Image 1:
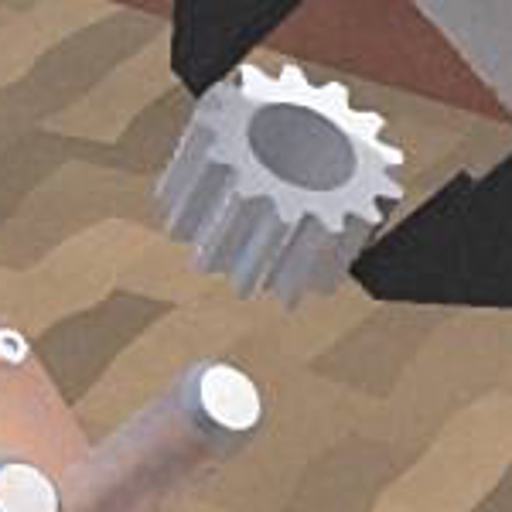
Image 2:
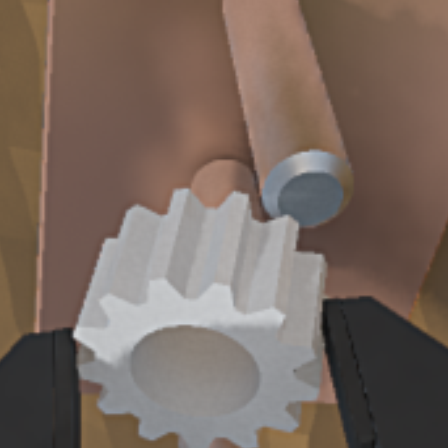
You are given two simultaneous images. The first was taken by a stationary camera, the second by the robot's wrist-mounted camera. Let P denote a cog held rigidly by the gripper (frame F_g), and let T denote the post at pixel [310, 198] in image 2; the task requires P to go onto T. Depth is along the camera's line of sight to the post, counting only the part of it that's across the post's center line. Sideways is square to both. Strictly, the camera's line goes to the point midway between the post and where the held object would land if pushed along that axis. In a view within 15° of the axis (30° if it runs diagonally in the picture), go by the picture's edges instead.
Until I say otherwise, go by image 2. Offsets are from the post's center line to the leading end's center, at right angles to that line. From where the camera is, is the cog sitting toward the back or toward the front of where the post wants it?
front

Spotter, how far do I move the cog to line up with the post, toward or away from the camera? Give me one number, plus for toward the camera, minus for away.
-7.2 mm

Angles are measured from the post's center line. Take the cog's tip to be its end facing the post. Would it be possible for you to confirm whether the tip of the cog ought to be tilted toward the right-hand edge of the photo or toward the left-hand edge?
It ought to be tilted toward the left-hand edge.

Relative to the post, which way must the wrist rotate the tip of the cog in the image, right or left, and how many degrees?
Left, 14 degrees
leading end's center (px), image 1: [257, 223]
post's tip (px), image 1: [230, 397]
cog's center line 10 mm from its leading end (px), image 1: [284, 175]
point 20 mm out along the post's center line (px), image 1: [308, 334]
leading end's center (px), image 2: [213, 282]
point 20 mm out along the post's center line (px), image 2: [334, 290]
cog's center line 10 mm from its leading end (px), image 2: [202, 337]
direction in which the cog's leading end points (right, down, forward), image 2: [0.16, -0.75, 0.65]
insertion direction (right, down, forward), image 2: [-0.08, -0.74, 0.67]
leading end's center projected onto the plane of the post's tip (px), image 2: [199, 182]
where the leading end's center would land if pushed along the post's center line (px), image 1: [175, 295]

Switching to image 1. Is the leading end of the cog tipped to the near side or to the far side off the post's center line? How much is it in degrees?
0 deg
